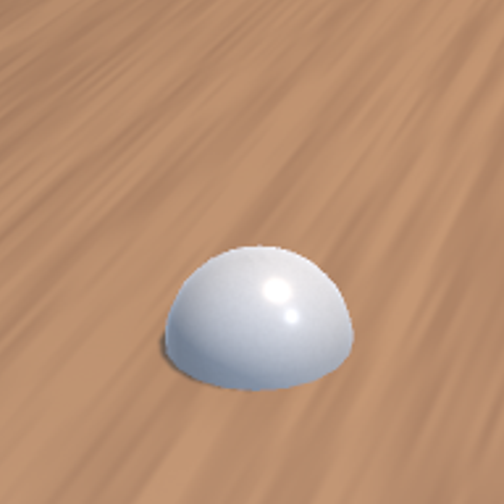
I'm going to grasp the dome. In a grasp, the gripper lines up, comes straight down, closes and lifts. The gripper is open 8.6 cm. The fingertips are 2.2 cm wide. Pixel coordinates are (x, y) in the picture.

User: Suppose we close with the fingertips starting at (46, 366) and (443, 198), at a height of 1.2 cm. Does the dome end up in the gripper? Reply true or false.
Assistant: false
